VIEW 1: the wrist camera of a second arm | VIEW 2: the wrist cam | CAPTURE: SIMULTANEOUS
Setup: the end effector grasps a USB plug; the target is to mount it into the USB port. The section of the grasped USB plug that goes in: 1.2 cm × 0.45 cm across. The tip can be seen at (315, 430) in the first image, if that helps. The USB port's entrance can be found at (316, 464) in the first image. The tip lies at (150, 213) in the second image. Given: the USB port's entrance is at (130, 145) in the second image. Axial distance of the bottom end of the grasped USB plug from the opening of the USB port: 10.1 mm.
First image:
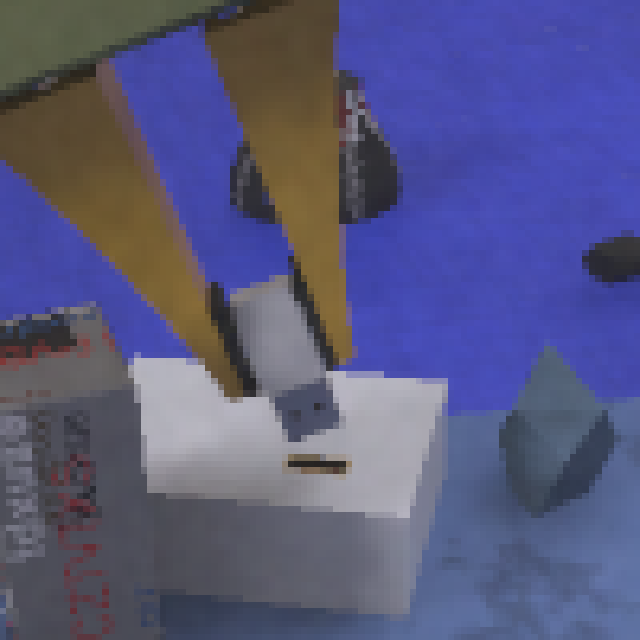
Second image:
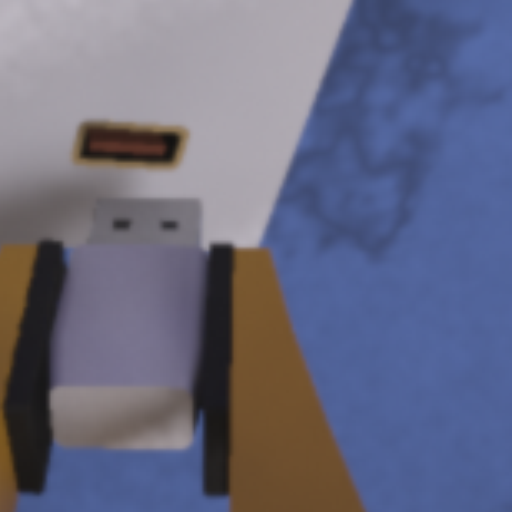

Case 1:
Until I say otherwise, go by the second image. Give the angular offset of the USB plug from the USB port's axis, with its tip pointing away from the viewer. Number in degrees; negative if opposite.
+11
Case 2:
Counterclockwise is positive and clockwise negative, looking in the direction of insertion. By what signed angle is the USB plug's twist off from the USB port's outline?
+16°
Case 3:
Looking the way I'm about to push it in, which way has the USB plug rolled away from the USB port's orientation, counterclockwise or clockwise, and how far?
Counterclockwise, 16°.
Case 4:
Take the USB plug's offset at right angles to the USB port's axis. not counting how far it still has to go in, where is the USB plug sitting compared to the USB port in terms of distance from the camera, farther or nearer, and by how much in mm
farther, 2.4 mm
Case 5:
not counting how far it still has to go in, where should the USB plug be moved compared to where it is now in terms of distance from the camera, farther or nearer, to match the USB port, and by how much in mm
nearer, 2.4 mm
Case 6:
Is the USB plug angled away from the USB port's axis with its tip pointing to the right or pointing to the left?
right
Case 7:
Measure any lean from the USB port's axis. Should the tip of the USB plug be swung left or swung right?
It should be swung left.
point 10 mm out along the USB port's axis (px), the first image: (315, 424)
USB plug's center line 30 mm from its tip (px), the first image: (264, 303)
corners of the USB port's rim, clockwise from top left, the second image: (86, 126), (182, 133), (173, 164), (78, 158)
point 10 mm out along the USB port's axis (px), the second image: (150, 195)
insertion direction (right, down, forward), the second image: [-0.30, -0.57, 0.77]
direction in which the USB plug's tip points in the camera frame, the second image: [0.01, -0.49, 0.87]
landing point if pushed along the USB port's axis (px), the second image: (130, 162)
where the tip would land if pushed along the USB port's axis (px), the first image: (316, 471)
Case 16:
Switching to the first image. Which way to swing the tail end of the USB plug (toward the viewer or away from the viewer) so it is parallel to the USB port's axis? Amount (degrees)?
toward, 6°
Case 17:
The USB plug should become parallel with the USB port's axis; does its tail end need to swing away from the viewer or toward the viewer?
toward
